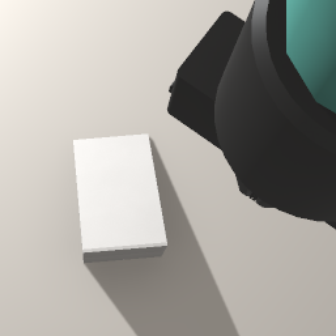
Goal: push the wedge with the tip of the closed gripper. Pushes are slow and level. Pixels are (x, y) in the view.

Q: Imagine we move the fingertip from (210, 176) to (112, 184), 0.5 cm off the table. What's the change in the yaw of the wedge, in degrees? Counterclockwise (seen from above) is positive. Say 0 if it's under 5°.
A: 38
